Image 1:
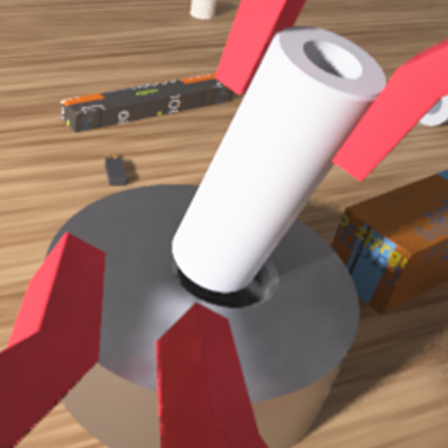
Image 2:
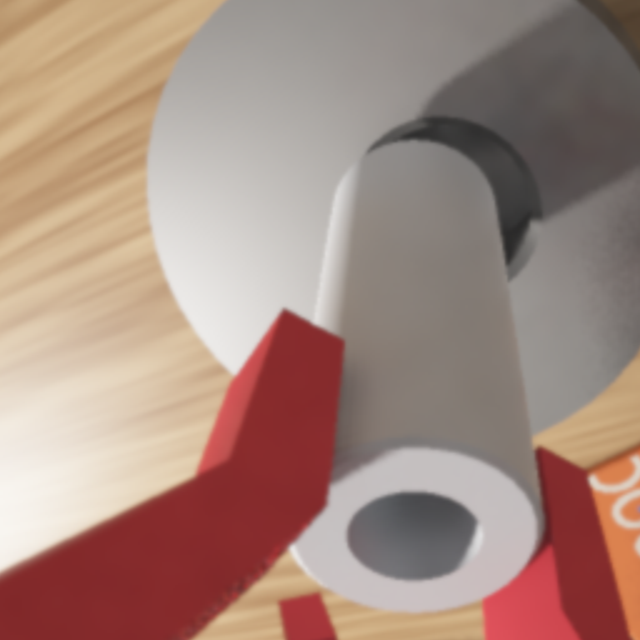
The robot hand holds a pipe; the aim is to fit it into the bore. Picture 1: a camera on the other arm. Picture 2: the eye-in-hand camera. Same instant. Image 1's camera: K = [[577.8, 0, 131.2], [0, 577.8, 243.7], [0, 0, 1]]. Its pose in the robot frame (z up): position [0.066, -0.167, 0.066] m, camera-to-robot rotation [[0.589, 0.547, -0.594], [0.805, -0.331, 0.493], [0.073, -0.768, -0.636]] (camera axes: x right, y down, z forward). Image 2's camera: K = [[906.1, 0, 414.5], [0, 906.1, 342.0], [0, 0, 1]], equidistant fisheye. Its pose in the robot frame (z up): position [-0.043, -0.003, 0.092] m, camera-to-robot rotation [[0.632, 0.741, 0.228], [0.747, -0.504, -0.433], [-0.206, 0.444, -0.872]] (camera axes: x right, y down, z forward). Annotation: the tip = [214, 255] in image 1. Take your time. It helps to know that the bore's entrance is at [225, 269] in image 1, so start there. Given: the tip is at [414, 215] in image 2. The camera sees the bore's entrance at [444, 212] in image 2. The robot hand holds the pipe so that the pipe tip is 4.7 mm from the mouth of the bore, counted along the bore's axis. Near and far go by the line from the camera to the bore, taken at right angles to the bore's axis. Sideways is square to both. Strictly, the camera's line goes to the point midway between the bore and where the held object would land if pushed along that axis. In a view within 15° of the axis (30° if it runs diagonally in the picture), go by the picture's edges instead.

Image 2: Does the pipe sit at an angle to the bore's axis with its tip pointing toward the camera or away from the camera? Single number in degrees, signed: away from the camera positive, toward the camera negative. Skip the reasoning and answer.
-2
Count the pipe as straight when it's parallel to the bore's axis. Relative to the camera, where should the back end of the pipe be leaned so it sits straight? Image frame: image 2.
Toward the camera
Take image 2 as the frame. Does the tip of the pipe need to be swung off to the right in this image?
Yes.
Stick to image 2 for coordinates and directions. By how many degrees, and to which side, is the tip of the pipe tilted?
15° to the left
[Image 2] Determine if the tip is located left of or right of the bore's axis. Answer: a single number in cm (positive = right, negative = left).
-0.40
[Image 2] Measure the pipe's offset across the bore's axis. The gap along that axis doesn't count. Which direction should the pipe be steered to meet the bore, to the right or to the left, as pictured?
It should be steered to the right.
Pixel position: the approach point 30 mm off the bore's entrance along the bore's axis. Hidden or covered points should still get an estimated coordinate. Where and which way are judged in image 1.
[243, 191]
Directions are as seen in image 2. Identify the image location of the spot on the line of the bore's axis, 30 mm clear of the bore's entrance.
[406, 278]
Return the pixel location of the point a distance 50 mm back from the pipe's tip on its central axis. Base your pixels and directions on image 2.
[414, 407]
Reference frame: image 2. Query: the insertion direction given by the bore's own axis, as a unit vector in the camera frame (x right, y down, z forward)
[0.21, -0.44, 0.87]
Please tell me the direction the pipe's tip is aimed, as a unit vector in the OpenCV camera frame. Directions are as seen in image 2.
[0.00, -0.59, 0.81]
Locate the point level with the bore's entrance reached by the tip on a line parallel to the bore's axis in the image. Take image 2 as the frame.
[420, 206]
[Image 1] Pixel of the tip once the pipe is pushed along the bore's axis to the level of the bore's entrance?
[211, 266]
